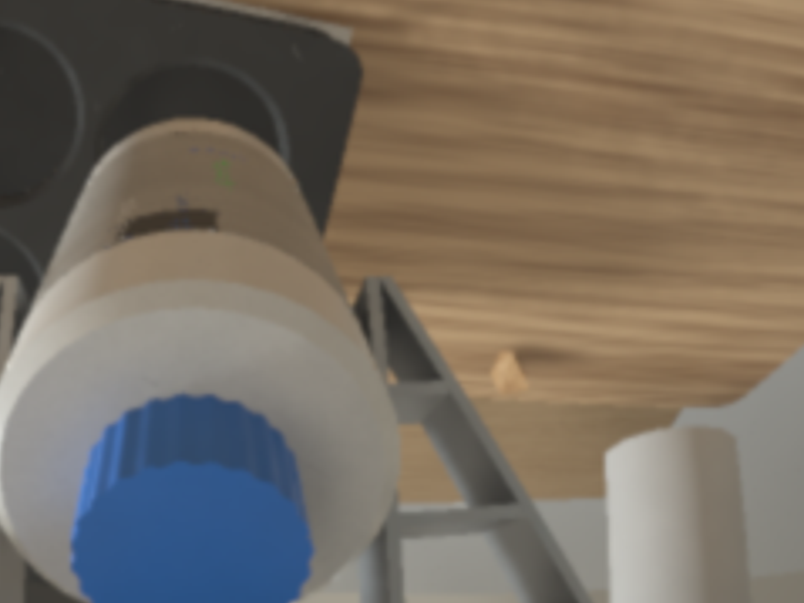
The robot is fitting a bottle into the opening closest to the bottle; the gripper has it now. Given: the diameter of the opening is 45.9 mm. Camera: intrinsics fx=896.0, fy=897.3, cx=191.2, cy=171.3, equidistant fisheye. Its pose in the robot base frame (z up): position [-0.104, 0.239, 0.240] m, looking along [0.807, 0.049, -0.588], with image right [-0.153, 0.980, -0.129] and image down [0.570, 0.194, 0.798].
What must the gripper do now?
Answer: It's lined up and straight, so push it straight in.

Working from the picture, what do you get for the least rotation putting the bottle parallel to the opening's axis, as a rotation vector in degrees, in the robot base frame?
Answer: [0, 0, 0]

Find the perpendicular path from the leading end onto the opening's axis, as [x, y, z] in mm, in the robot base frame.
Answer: [0.3, 0.1, 0.2]

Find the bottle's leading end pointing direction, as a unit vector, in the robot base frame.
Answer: [0.65, 0.00, -0.76]

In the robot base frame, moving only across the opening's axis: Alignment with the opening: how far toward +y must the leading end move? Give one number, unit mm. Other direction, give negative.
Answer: 0.1
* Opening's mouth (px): (191, 155)
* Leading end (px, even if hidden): (191, 229)
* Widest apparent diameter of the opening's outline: 179 px
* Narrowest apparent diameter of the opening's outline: 174 px
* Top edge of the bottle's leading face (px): (191, 128)
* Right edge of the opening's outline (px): (280, 155)
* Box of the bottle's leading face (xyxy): [88, 128, 294, 324]
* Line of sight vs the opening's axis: 13 degrees
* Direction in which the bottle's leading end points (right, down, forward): [0.00, -0.24, 0.97]

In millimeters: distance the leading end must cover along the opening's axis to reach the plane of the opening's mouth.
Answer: Can't tell exactly when looking along the axis: probably 58 to 81 mm. A look from the side would help.
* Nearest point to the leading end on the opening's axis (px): (191, 231)
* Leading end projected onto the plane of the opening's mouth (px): (191, 153)
